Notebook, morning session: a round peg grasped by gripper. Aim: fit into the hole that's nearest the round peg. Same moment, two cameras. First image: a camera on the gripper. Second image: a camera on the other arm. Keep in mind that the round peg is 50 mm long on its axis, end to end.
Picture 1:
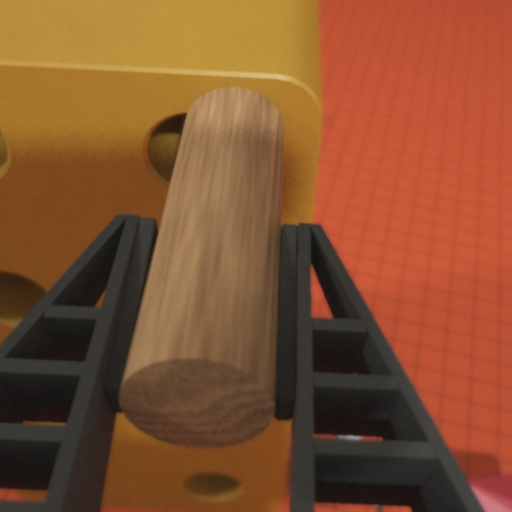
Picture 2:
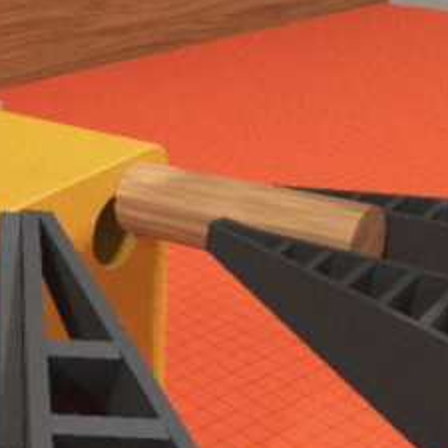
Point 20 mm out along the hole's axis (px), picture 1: (179, 243)
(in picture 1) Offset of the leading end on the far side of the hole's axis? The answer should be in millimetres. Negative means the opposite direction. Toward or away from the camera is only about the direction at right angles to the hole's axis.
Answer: -7.0
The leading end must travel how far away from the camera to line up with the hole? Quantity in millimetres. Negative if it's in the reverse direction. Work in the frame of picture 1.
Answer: 7.0
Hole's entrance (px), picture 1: (195, 156)
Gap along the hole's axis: 0.5 mm
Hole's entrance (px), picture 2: (117, 231)
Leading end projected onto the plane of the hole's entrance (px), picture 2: (134, 196)
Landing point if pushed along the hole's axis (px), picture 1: (234, 128)
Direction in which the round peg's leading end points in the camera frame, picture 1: [0.03, -0.64, 0.77]
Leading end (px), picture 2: (136, 196)
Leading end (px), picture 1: (234, 130)
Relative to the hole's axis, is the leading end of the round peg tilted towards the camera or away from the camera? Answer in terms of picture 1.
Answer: Away
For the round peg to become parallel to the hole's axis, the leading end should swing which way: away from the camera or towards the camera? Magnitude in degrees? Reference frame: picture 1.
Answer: 2° towards
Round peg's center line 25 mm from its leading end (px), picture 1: (220, 237)
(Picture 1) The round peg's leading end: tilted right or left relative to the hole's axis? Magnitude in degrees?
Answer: 0°
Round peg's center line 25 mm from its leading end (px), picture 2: (240, 219)
